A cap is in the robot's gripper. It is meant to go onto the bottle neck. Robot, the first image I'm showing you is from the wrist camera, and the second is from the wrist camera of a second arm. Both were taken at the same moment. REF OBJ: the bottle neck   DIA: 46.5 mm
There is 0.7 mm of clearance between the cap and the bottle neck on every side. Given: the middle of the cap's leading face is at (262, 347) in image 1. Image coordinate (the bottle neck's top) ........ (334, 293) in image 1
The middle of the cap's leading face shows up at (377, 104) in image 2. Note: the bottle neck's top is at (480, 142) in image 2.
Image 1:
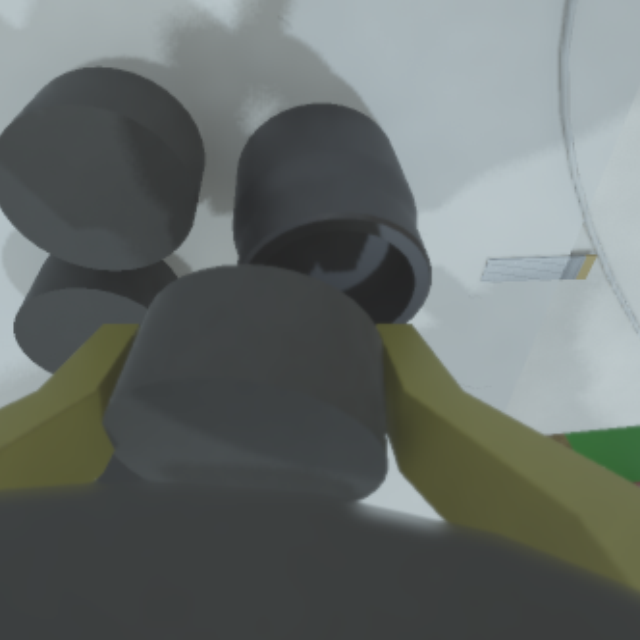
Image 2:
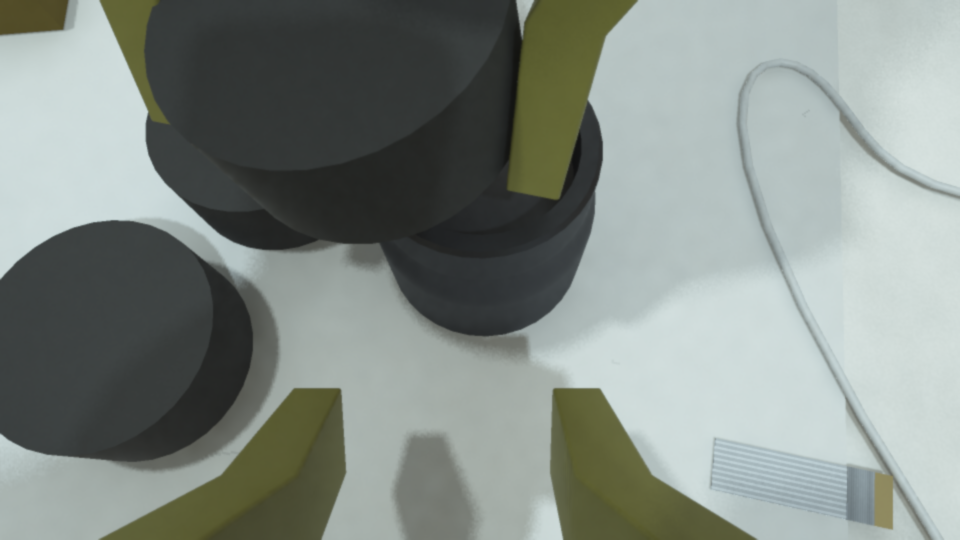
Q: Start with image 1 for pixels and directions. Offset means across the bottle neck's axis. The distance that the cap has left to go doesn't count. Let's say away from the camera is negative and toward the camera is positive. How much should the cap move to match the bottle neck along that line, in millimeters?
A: +3 mm
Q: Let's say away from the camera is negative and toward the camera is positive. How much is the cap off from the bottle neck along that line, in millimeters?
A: -3 mm
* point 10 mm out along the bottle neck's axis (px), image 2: (479, 111)
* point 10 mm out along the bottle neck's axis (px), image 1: (339, 326)
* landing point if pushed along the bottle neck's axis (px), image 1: (262, 306)
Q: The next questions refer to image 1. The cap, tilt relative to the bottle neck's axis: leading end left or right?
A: right
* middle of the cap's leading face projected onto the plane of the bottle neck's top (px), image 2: (389, 142)
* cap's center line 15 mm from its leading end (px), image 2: (346, 46)
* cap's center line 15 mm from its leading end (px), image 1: (251, 410)
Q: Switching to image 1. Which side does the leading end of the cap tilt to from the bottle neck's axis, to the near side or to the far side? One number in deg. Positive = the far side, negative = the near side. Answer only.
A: -1
